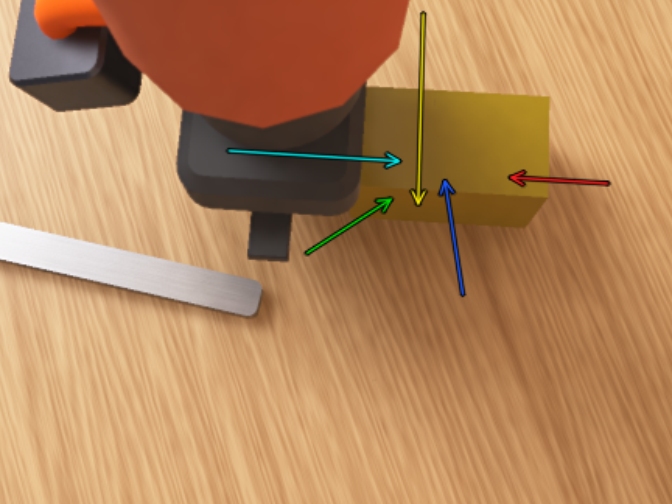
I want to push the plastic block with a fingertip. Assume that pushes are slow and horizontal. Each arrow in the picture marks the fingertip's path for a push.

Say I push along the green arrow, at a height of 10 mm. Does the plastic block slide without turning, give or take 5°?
No
